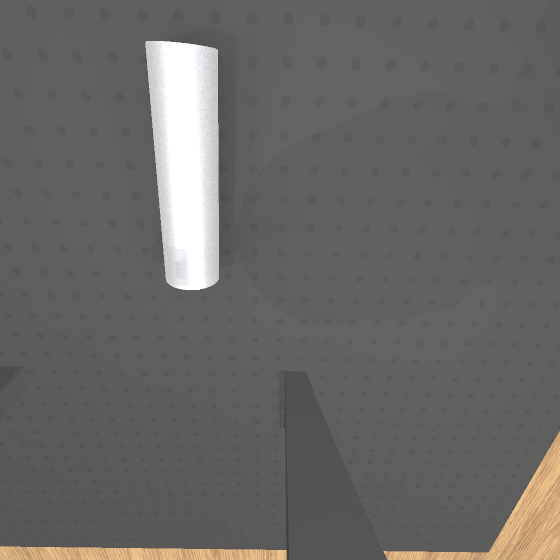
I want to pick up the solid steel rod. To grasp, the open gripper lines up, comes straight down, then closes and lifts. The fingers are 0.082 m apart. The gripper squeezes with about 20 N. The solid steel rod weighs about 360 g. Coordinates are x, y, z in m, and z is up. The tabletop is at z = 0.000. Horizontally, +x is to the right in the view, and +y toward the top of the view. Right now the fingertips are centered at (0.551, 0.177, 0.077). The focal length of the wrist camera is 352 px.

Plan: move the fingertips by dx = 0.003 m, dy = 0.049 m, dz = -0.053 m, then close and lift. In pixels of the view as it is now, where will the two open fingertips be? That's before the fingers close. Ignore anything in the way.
(81, 186) and (287, 191)

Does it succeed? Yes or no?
No
